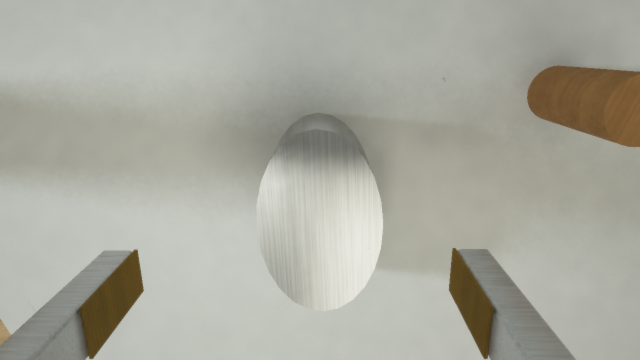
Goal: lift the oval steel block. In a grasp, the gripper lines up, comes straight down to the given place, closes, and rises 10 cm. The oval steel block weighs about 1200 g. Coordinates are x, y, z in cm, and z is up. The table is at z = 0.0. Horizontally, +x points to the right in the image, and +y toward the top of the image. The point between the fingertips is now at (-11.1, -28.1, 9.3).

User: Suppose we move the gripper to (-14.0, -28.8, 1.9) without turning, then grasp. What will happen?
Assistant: A finger hits the oval steel block on the way in.
